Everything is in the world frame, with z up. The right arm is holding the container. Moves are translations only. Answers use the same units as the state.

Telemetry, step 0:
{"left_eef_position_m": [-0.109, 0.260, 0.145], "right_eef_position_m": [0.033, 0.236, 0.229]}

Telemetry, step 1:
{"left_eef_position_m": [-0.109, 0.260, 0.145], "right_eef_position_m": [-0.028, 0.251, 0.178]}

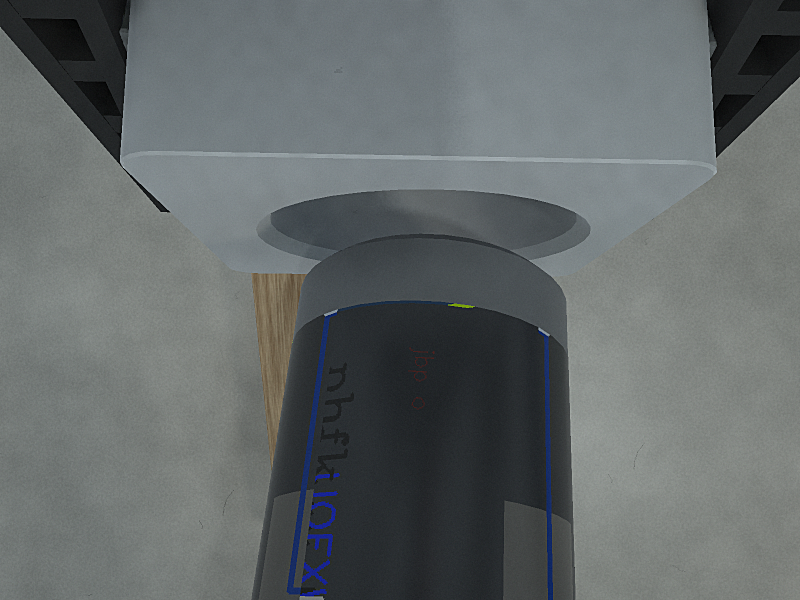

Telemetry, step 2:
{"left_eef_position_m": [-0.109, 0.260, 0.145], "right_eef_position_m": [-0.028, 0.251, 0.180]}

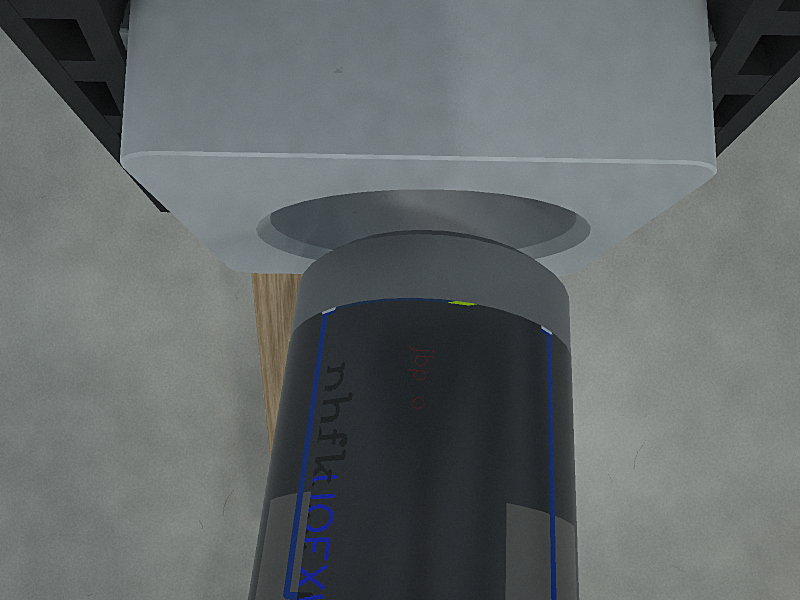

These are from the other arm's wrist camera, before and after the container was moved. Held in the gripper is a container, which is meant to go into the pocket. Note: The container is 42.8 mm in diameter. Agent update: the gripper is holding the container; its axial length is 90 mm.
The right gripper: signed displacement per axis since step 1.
[0.000, 0.000, 0.002]

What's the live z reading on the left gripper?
0.145 m
